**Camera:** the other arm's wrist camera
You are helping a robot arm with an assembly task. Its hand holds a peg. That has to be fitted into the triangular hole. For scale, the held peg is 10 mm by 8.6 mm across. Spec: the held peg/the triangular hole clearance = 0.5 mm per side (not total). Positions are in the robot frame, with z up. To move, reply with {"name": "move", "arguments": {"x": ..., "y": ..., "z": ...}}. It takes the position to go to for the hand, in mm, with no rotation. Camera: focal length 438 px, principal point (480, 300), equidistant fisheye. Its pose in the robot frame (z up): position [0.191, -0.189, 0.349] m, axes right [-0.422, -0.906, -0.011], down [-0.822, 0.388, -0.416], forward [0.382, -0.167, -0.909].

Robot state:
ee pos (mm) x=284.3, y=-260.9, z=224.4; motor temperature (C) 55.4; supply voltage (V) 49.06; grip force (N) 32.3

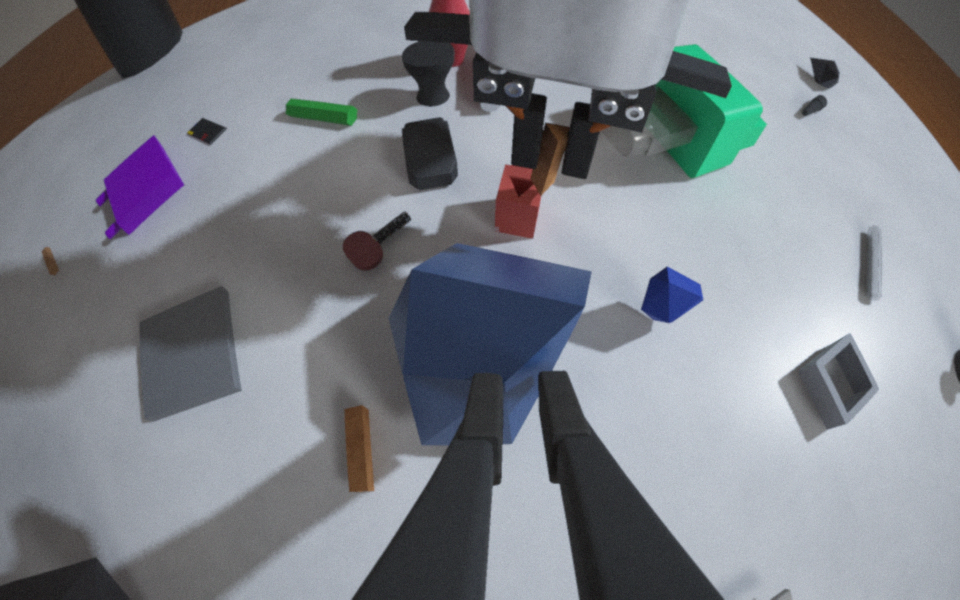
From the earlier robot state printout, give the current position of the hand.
x=284.3, y=-260.9, z=224.4
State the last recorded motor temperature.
55.4 C
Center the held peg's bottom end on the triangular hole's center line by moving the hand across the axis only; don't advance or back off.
{"name": "move", "arguments": {"x": 291.6, "y": -255.7, "z": 224.4}}
